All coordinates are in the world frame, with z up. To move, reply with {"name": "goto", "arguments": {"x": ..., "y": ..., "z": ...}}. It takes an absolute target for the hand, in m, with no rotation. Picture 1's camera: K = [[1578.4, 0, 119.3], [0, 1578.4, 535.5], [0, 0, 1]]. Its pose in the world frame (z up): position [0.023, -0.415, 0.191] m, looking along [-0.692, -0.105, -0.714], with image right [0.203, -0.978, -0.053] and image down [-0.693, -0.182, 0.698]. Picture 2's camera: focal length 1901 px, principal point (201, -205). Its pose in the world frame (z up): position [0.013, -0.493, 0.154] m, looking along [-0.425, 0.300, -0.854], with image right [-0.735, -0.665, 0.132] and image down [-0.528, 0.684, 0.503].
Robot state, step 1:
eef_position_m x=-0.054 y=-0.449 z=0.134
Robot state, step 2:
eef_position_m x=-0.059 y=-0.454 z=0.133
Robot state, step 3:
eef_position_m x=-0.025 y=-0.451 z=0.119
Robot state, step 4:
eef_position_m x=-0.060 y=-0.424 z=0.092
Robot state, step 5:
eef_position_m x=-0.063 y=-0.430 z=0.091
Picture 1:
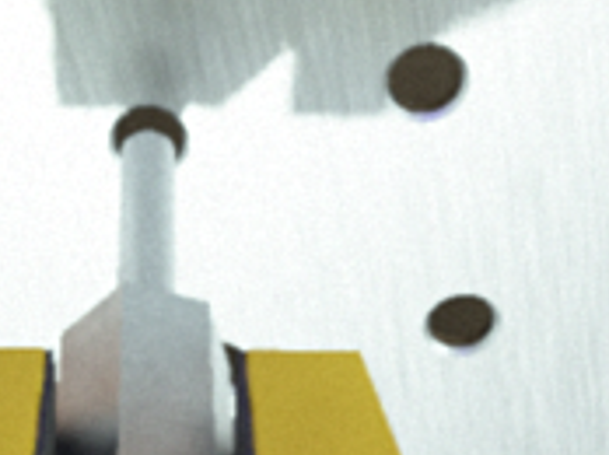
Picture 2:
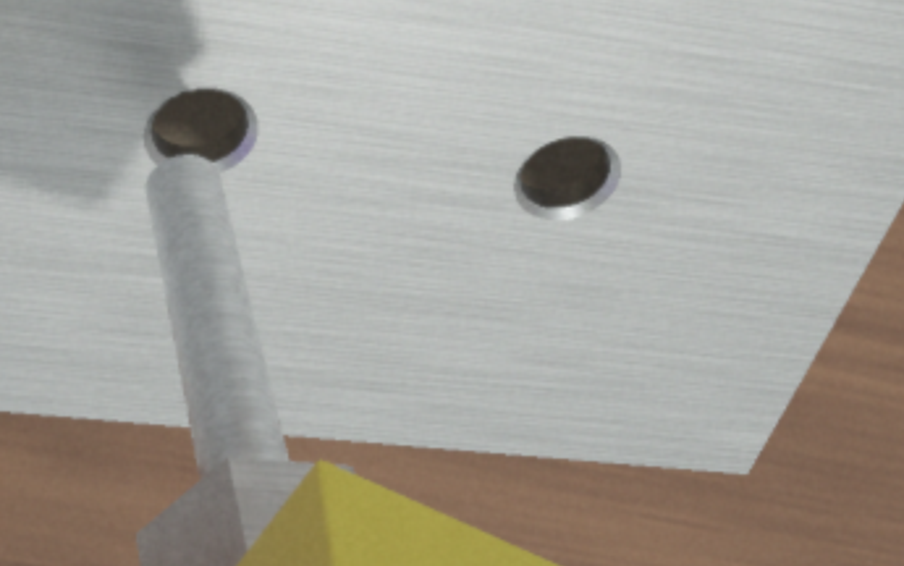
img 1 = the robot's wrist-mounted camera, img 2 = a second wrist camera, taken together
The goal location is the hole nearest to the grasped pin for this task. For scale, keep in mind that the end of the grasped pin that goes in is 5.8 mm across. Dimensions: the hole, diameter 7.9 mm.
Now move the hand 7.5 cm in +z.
{"name": "goto", "arguments": {"x": -0.063, "y": -0.430, "z": 0.166}}
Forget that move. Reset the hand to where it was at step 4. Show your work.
Now at x=-0.063 y=-0.430 z=0.091
Move by x=0.003 y=0.006 z=0.001
x: -0.063 + 0.003 = -0.060
y: -0.430 + 0.006 = -0.424
z: 0.091 + 0.001 = 0.092
Final answer: {"name": "goto", "arguments": {"x": -0.060, "y": -0.424, "z": 0.092}}
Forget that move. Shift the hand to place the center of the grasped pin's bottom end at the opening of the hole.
{"name": "goto", "arguments": {"x": -0.066, "y": -0.430, "z": 0.083}}
